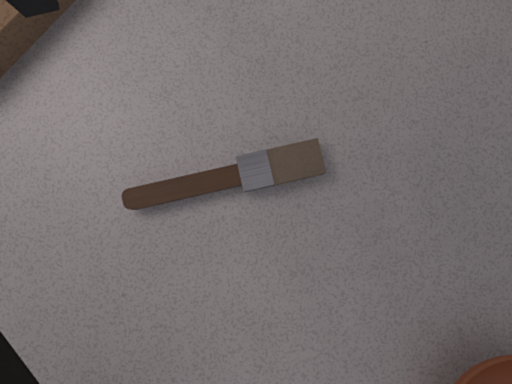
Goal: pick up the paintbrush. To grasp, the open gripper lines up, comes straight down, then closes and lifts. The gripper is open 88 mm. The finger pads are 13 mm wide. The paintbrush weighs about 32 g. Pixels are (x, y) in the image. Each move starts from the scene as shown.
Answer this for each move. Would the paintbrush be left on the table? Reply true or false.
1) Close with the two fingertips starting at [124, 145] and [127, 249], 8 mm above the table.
false
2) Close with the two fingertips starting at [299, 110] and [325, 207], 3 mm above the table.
false
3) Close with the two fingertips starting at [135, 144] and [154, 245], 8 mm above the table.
false
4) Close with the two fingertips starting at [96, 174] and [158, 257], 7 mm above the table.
true
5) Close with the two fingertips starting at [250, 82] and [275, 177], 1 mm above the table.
true
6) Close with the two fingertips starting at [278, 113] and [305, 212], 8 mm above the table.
false
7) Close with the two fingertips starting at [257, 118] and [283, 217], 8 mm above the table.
false
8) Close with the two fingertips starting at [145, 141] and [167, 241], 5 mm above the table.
false
